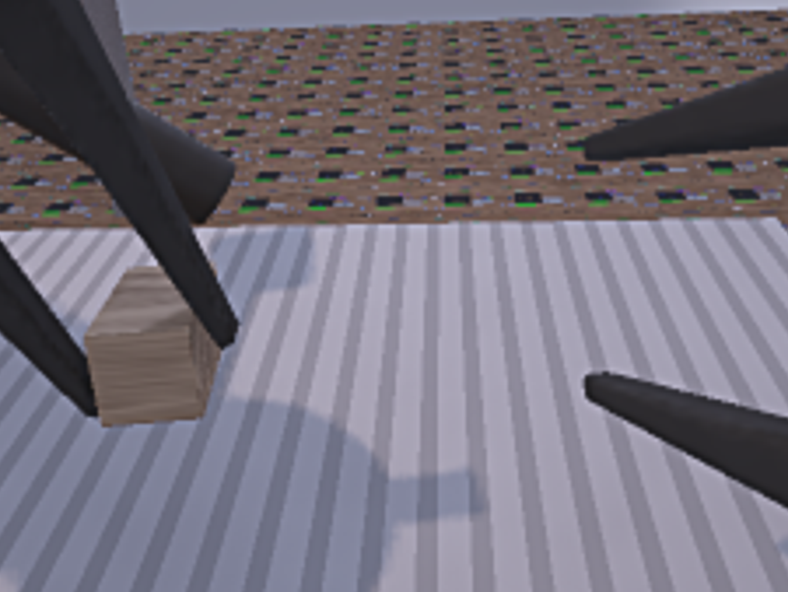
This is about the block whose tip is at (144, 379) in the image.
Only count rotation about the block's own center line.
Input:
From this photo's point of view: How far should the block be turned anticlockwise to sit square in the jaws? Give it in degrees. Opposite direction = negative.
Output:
26
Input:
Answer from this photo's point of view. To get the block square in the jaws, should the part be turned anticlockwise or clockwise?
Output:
anticlockwise
